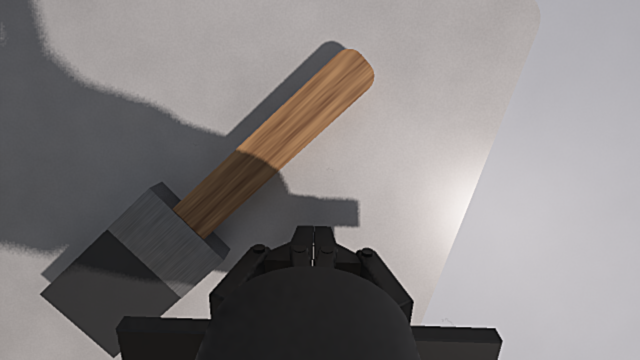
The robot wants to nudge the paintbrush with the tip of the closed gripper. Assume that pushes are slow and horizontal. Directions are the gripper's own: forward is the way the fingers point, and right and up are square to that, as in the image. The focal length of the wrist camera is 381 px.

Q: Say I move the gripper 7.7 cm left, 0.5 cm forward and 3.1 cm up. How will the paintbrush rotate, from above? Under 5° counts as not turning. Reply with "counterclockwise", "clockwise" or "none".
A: counterclockwise

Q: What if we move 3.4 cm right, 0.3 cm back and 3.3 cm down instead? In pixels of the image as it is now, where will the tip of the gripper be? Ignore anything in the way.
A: (385, 306)

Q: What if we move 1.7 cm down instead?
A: (312, 272)
